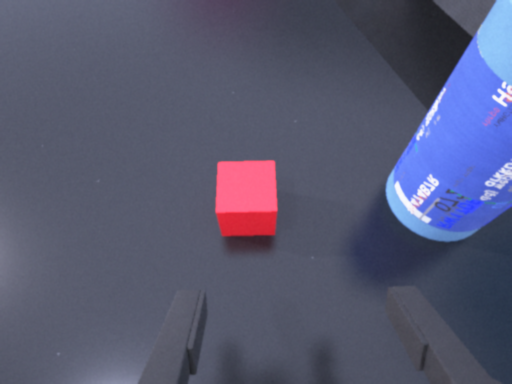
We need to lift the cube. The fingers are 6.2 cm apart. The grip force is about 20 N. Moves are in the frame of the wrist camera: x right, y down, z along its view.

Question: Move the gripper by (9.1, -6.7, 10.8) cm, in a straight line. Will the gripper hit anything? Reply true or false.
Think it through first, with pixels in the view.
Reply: Path of the gripper's tip: (296, 300) to (413, 147)
Height above the table: 8.2 cm to 2.0 cm
After 7.9 cm, a finger hits the bottle at (456, 188).
Answer: true

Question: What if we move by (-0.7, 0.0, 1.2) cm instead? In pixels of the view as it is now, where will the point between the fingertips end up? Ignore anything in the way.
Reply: (274, 290)

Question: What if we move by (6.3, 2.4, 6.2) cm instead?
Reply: (401, 308)

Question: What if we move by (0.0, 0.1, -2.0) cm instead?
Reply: (304, 328)

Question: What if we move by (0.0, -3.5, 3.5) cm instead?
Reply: (287, 196)

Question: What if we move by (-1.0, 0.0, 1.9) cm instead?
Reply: (266, 285)

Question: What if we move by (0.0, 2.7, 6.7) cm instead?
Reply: (281, 310)

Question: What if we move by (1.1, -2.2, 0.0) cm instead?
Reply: (328, 236)
